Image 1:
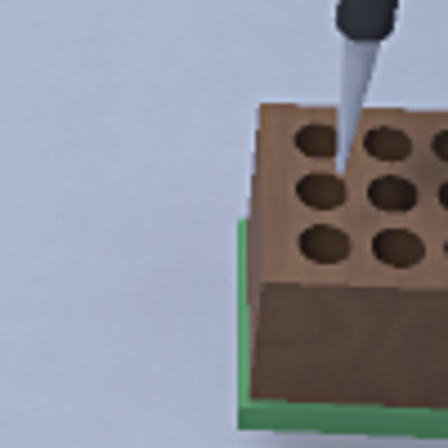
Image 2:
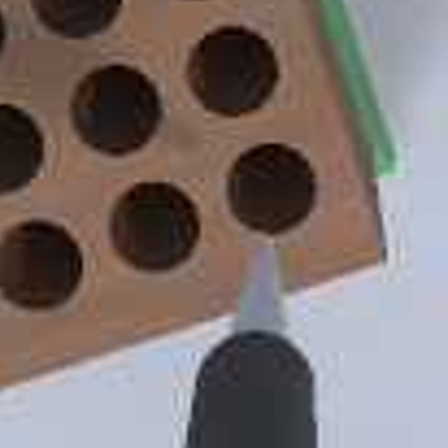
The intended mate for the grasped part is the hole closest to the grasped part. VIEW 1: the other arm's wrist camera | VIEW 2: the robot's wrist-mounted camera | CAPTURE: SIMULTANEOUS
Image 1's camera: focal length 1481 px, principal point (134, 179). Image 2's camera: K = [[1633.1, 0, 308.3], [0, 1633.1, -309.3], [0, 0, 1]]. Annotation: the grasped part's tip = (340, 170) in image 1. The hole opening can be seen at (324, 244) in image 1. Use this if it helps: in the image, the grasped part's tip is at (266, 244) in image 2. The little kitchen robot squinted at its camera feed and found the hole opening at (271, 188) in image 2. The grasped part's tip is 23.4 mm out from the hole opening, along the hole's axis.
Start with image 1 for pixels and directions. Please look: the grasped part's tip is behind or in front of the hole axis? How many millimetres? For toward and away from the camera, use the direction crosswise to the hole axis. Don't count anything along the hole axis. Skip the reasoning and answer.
0.1 mm in front
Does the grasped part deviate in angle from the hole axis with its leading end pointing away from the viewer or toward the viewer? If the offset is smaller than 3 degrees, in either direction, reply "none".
none
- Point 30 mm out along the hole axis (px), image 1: (340, 147)
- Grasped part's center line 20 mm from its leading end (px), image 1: (351, 100)
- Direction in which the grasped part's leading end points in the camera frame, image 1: [-0.01, 0.69, 0.72]
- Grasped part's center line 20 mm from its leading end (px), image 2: (261, 309)
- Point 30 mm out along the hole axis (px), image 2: (264, 271)
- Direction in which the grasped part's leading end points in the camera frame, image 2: [0.00, 0.00, 1.00]
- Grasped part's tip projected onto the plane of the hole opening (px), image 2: (271, 182)
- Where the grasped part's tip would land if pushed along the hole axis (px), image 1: (328, 245)
